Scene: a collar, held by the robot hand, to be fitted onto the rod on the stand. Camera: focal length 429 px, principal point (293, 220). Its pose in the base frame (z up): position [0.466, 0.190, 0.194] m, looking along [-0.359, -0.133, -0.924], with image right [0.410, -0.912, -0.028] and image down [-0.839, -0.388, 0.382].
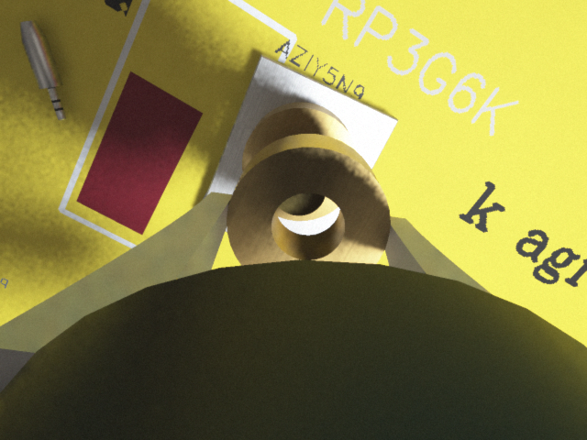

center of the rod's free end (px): (298, 190)
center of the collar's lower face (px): (307, 205)
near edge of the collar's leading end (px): (309, 133)
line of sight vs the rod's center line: 19 degrees
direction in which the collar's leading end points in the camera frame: [0.02, -0.39, 0.92]
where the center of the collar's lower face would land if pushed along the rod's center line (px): (307, 197)
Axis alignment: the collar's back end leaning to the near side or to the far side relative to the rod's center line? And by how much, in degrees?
0 degrees
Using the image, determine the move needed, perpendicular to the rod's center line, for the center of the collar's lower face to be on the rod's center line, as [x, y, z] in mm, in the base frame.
[1.1, 3.6, 0.0]
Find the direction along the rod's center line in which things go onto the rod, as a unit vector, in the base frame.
[0.00, 0.00, -1.00]
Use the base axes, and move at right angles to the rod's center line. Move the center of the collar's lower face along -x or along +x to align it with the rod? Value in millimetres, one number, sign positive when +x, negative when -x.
+1
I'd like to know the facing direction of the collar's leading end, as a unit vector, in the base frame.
[0.00, 0.01, -1.00]
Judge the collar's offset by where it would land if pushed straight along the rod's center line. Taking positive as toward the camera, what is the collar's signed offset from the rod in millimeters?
-2 mm
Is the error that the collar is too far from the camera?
Yes
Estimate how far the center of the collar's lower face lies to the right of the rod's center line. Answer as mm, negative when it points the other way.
+3
